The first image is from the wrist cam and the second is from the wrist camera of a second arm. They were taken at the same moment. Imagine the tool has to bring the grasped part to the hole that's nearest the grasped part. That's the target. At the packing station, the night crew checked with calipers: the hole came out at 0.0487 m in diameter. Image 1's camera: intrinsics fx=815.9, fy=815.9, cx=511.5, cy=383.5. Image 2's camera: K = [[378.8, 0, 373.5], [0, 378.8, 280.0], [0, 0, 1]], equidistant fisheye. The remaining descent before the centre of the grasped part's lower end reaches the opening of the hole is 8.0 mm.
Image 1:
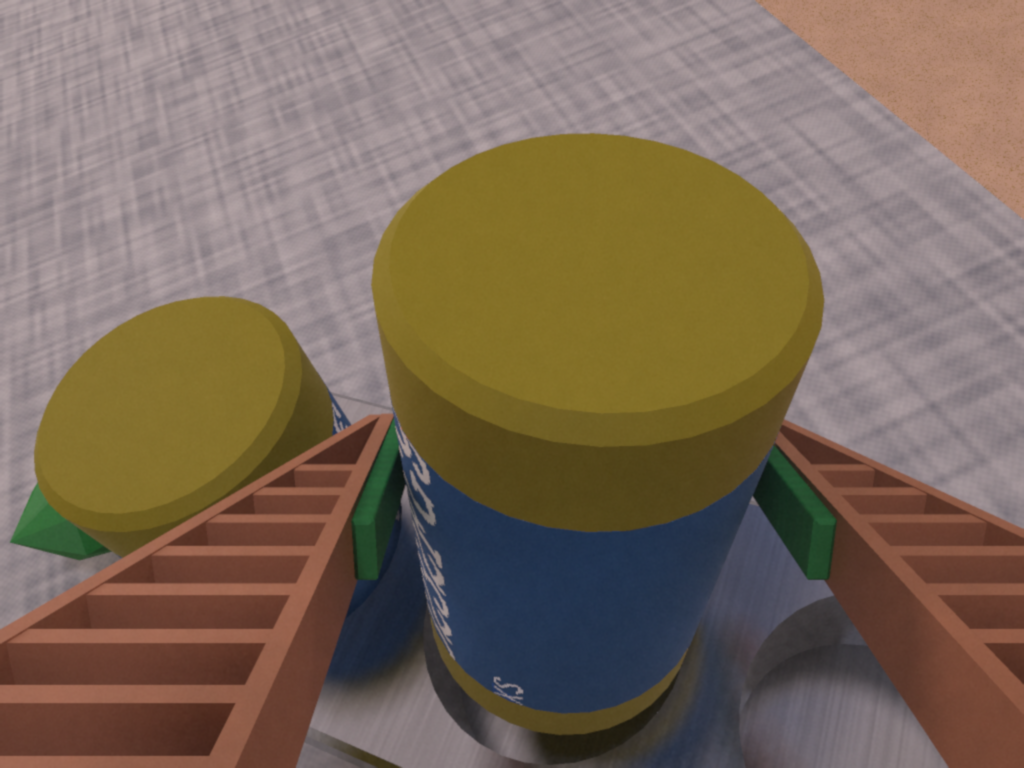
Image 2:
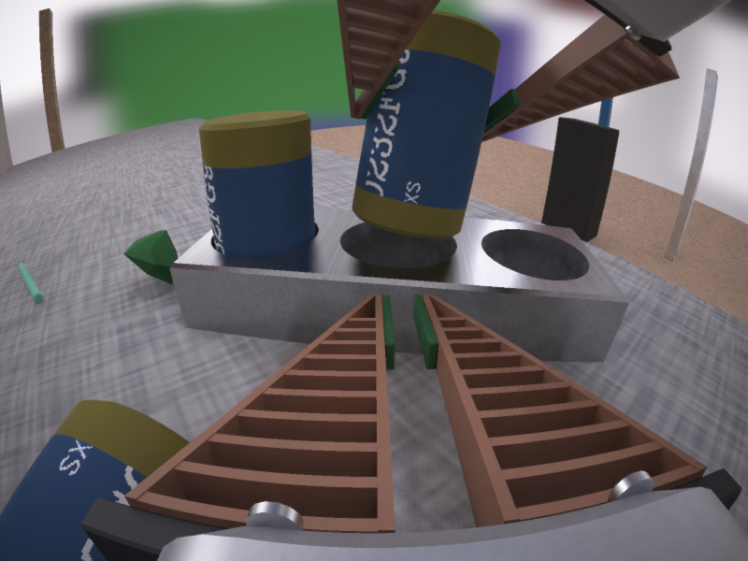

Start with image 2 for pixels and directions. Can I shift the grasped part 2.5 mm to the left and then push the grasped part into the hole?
Not yet. Tilt the grasped part's rear end 8° to the left and 8° toward the viewer, pivoting on its lower end. Then make that move, and slide it straight in.
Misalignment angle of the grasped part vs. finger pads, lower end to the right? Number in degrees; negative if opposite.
0
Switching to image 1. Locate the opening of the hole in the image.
[551, 621]
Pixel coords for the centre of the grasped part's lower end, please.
[560, 604]
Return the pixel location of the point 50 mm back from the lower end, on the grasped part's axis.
[577, 434]
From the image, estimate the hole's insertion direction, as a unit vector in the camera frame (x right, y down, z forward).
[0.18, 0.57, 0.80]
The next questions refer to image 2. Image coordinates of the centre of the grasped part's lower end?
[405, 221]
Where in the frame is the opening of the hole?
[398, 240]
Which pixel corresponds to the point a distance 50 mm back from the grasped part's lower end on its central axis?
[430, 100]
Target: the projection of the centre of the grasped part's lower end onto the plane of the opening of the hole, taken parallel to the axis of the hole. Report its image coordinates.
[404, 239]
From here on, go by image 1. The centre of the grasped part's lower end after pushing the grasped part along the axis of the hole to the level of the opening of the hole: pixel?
[566, 619]
